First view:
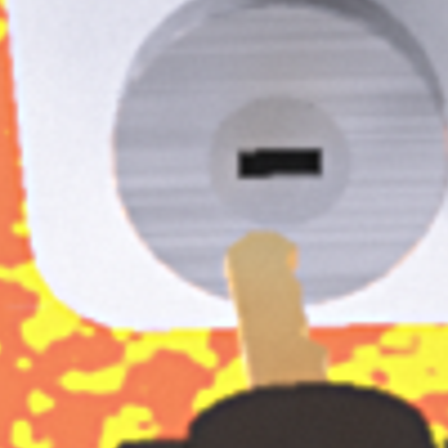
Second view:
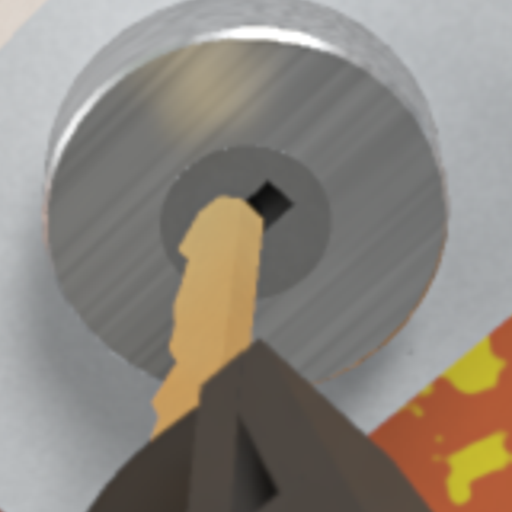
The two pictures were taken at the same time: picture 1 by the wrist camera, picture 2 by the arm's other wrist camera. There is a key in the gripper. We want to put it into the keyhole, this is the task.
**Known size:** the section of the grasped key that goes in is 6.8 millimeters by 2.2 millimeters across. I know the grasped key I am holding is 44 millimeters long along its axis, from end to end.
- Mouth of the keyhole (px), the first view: [279, 162]
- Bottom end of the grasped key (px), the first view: [262, 242]
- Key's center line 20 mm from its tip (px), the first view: [287, 357]
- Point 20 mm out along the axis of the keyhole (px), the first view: [275, 267]
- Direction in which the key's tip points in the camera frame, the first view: [-0.12, -0.59, 0.80]
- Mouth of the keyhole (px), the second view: [245, 224]
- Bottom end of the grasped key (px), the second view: [220, 214]
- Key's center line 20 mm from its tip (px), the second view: [198, 378]
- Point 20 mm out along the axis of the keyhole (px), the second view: [254, 361]
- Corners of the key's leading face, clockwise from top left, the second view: [199, 212], [219, 196], [241, 216], [220, 232]
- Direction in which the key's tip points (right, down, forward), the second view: [0.09, -0.66, 0.75]
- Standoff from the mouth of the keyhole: 6.7 mm
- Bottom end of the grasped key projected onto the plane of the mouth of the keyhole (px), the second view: [218, 172]
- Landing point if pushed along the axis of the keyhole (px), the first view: [263, 208]
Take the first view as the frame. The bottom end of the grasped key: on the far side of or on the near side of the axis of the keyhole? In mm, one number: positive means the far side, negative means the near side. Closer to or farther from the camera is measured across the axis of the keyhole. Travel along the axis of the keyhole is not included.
4.6
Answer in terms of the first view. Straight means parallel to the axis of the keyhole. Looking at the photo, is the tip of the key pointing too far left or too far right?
It's pointing too far left.
